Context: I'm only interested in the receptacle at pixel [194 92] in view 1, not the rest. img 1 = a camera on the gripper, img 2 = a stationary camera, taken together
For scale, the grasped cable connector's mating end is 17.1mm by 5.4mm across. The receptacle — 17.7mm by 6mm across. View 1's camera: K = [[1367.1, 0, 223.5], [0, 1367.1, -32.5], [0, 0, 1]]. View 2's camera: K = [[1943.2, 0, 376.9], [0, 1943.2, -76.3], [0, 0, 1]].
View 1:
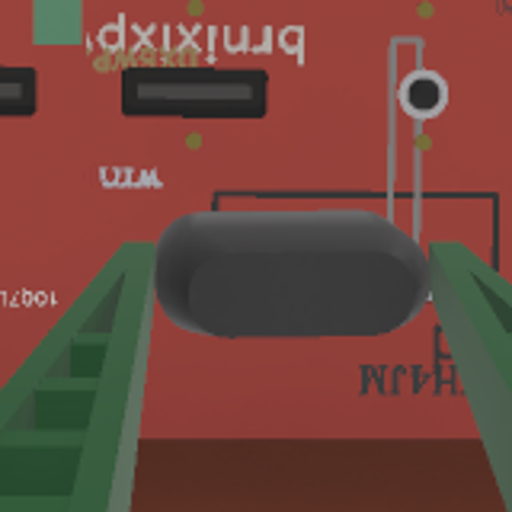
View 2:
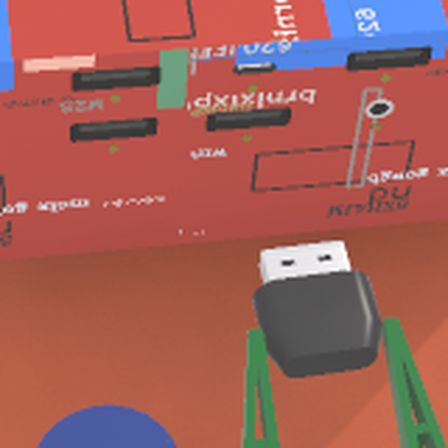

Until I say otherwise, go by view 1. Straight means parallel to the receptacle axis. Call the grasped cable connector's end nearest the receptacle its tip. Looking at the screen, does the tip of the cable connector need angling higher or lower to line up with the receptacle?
Higher
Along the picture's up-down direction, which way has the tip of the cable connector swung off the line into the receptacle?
Downward
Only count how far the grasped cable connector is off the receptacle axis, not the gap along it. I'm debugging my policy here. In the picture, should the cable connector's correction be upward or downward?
Upward
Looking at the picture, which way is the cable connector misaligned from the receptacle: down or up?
Down
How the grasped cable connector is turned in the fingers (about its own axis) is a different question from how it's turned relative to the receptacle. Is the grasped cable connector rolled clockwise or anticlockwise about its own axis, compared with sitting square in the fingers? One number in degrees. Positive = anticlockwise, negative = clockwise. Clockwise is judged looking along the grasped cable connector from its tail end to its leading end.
0
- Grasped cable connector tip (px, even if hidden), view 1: (270, 242)
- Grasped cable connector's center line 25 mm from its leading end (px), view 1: (298, 288)
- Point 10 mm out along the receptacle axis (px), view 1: (195, 104)
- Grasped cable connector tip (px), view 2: (301, 252)
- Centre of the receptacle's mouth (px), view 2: (248, 119)
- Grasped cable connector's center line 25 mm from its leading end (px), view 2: (327, 352)
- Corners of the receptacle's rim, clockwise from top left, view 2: (207, 113), (292, 106), (289, 124), (205, 131)
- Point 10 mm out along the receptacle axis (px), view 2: (256, 157)
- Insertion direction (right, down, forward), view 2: [-0.20, -0.71, 0.67]
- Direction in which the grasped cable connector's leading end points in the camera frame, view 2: [-0.23, -0.65, 0.73]
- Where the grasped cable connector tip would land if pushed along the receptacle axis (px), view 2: (280, 151)
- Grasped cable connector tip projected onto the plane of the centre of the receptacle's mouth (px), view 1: (256, 189)
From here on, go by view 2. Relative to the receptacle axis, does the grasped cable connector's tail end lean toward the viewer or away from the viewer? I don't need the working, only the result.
Toward
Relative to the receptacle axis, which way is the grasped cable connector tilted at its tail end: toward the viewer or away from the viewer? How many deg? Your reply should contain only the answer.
Toward, 5°
